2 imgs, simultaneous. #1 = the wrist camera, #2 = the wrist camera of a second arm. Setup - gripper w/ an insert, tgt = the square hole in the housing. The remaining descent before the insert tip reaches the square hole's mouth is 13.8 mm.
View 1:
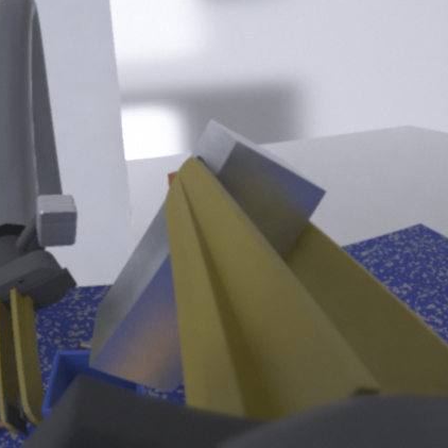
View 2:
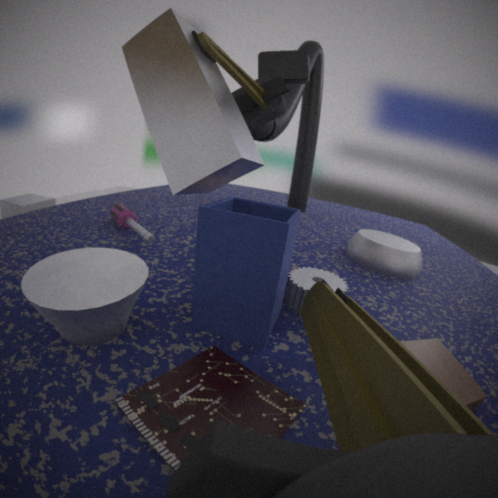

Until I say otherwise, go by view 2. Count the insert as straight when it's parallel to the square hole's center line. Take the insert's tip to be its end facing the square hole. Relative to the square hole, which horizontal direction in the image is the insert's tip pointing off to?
Right

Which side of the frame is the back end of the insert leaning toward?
Left

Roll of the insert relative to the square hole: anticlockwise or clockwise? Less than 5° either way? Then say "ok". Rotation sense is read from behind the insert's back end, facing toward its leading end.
ok

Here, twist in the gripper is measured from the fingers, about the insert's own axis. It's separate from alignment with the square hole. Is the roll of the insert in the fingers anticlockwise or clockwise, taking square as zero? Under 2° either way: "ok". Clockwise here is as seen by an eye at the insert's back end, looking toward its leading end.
ok

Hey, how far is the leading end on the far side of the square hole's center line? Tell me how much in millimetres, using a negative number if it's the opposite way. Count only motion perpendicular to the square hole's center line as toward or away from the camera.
2

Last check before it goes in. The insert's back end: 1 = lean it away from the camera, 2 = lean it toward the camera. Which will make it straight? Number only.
2

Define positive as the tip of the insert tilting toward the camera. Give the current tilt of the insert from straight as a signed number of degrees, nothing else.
16
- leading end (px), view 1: [131, 350]
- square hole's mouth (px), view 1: [94, 378]
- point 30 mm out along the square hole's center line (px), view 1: [85, 333]
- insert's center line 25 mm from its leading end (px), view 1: [157, 316]
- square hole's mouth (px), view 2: [255, 207]
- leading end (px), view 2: [222, 178]
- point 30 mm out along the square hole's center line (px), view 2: [262, 153]
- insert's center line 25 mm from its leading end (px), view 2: [205, 139]
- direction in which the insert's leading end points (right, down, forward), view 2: [0.39, 0.92, 0.09]
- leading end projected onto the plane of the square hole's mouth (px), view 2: [219, 202]
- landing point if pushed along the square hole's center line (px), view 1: [133, 369]

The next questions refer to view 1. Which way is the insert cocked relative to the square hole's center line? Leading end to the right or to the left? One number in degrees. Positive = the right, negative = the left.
-32

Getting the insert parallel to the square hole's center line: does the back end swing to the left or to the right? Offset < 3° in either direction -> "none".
left
